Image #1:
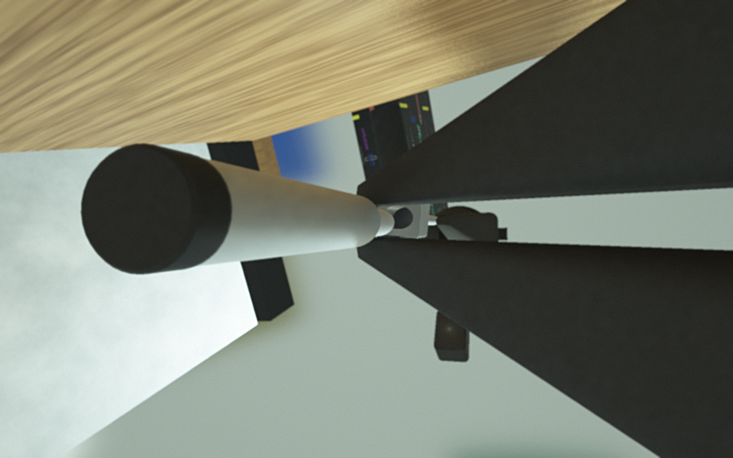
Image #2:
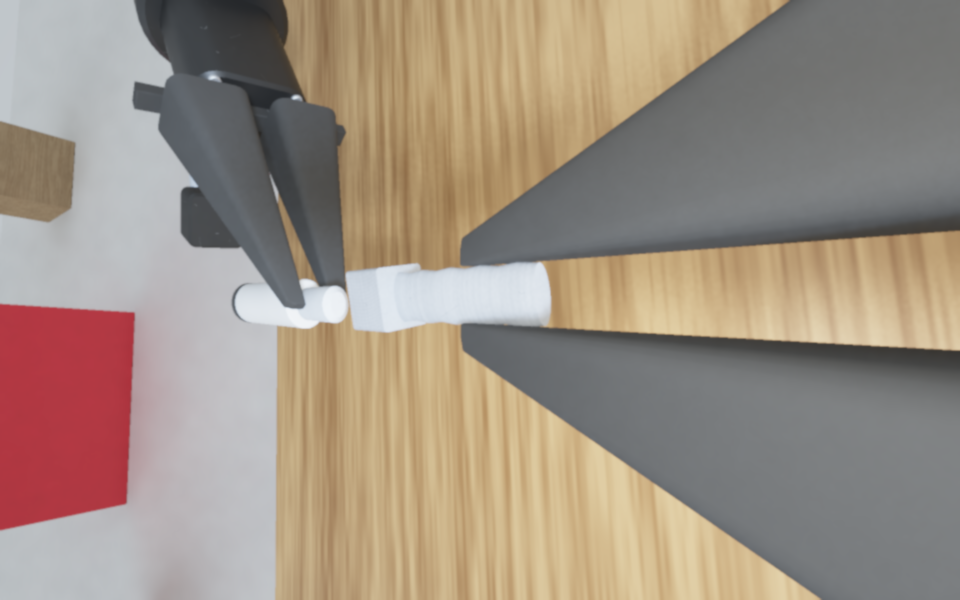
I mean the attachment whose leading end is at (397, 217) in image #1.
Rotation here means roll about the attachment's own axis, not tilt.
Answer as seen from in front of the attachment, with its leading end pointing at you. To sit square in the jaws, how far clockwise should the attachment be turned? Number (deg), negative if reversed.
-8
